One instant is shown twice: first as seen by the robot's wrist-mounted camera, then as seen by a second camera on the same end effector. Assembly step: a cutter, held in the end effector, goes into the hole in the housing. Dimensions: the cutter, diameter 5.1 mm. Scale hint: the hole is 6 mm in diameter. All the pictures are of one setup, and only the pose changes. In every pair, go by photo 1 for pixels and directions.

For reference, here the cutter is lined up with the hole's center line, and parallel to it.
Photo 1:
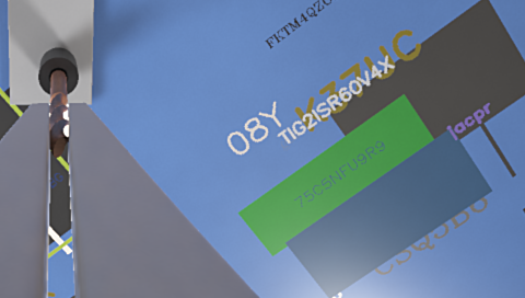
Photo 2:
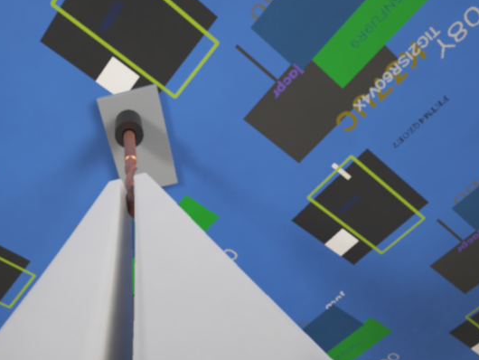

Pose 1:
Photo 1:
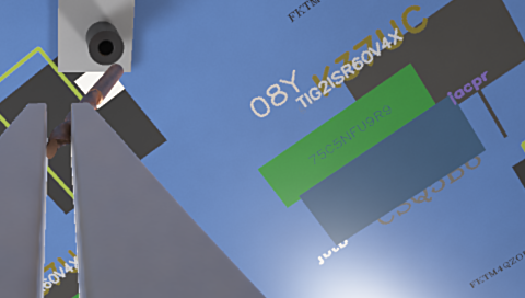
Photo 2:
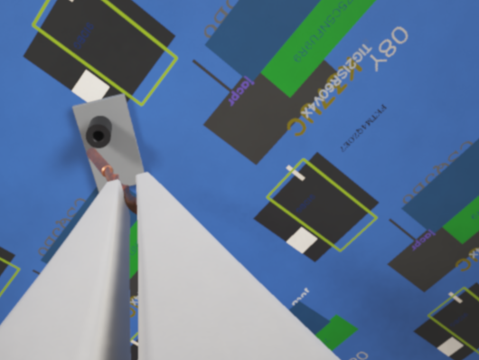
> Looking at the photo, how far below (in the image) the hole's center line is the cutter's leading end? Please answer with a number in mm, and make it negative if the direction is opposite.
+1
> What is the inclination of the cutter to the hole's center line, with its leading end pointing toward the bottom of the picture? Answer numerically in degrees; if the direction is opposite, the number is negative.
+1
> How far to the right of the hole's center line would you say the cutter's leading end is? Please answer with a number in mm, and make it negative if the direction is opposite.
+1
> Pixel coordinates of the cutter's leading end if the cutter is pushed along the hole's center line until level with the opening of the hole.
x=108, y=50
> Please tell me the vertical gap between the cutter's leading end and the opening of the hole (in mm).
29 mm
